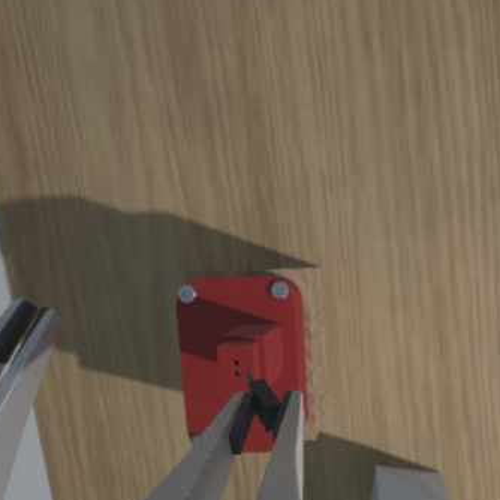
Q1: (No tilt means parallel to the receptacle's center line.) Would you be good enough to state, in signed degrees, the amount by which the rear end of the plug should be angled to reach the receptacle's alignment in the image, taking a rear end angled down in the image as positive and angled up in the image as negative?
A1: -13°
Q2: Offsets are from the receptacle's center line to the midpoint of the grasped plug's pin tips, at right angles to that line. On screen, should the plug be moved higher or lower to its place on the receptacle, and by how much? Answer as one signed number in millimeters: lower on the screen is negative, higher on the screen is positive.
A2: +2 mm
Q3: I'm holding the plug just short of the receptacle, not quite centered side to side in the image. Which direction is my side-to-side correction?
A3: Leftward.
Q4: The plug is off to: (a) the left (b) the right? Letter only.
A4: b
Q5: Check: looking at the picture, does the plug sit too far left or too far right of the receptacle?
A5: Too far right
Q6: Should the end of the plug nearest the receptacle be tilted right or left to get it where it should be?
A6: right
